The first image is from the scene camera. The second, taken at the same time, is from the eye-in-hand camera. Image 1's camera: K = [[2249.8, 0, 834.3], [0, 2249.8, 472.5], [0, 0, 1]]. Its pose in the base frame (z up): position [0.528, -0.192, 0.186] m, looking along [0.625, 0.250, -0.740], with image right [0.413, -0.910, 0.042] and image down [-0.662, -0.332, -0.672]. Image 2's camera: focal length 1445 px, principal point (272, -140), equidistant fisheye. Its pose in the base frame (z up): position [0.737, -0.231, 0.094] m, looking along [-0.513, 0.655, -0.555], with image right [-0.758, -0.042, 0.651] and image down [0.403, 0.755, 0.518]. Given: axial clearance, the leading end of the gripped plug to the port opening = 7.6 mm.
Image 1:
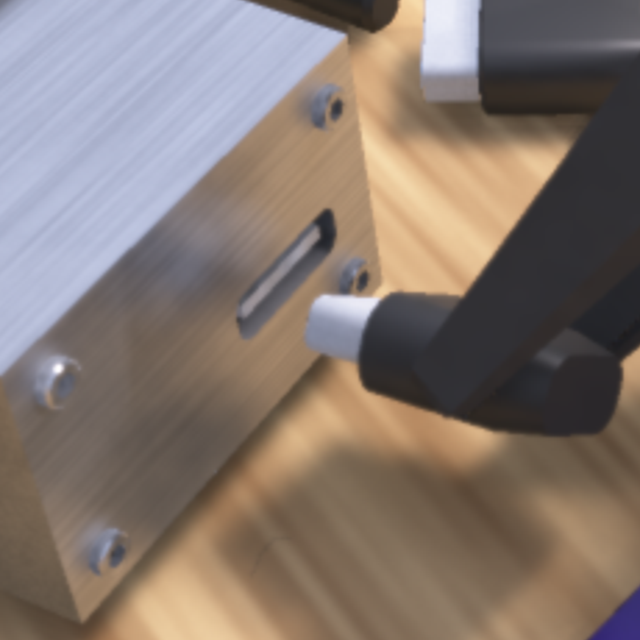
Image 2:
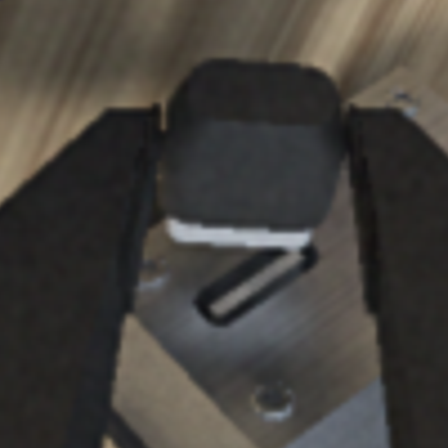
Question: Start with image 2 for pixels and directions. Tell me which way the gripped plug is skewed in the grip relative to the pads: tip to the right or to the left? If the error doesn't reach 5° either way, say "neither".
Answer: Left
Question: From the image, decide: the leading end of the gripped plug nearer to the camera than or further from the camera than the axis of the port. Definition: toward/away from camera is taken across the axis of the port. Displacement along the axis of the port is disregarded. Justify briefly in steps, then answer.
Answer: Image 2: tip at (238, 225), port at (257, 278)
Image 1: tip at (353, 323), port at (287, 273)
Let g be the gap along the axis, d the offset away from image 2's camera, and s the offset to the right in image 2
s ≈ -2.8 mm
In image 2 it looks 6.6 mm out along the axis: 0.54 g + 0.84 d + 0.01 s = 6.6
In image 1 it looks 8.1 mm out along the axis: 0.87 g + 0.06 d - 0.48 s = 8.1
Solving: g = 7.6 mm, d = 3.0 mm
Final answer: Further
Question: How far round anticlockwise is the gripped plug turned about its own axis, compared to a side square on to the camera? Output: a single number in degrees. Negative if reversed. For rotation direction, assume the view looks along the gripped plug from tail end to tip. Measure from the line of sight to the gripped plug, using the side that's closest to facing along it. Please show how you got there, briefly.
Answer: Across its tip, its midline runs from (167, 220) to (309, 230)
Square to the camera, that would run from (168, 212) to (308, 237)
So it's rolled about 8° anticlockwise
Final answer: 8
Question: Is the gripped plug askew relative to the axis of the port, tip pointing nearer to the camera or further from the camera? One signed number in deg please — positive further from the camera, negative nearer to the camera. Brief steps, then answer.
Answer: If it were straight, the gripped plug would be seen about 35° from end-on
It's seen about 32° from end-on
Its tail end leans 35 - 32 = 3° nearer to the camera, so its tip points further from the camera
Final answer: 3
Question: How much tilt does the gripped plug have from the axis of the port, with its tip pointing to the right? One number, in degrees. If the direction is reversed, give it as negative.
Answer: -4
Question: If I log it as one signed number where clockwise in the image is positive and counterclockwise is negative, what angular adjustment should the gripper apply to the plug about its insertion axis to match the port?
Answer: -41°
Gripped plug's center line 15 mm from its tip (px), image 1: (472, 360)
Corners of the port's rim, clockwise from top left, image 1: (331, 200), (338, 244), (242, 348), (233, 304)
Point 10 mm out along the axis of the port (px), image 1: (368, 302)
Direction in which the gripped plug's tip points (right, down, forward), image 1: [-0.90, -0.28, 0.32]
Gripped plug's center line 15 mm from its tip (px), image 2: (250, 159)
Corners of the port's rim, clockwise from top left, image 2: (186, 300), (294, 226), (327, 257), (218, 333)
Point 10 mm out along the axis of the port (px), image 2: (260, 235)
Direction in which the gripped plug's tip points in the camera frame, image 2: [-0.11, 0.71, 0.69]
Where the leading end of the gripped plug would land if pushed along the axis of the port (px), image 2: (237, 258)
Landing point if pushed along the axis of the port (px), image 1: (293, 301)
